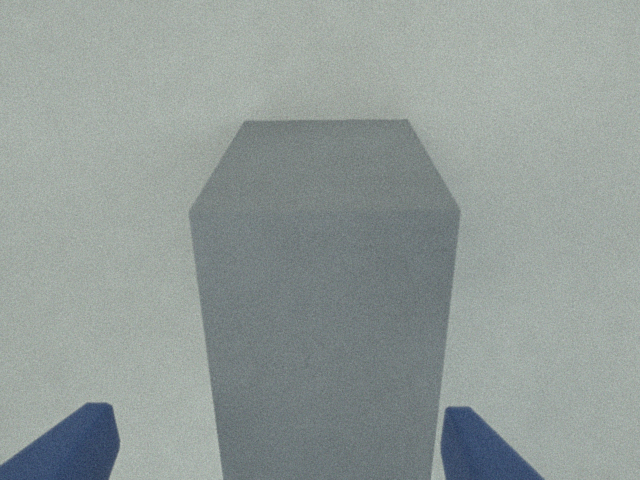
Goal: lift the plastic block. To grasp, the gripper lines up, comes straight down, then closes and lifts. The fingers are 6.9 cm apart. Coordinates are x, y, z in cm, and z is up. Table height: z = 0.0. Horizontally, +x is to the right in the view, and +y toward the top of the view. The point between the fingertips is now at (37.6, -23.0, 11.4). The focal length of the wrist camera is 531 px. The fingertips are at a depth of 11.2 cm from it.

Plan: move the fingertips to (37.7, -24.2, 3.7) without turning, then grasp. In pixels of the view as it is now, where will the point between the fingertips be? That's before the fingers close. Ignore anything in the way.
(302, 287)

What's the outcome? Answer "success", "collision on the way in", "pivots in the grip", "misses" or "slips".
collision on the way in

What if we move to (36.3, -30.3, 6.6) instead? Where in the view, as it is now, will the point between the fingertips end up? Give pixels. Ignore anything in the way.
(261, 477)

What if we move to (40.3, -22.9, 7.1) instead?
(388, 312)

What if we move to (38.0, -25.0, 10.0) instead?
(303, 445)
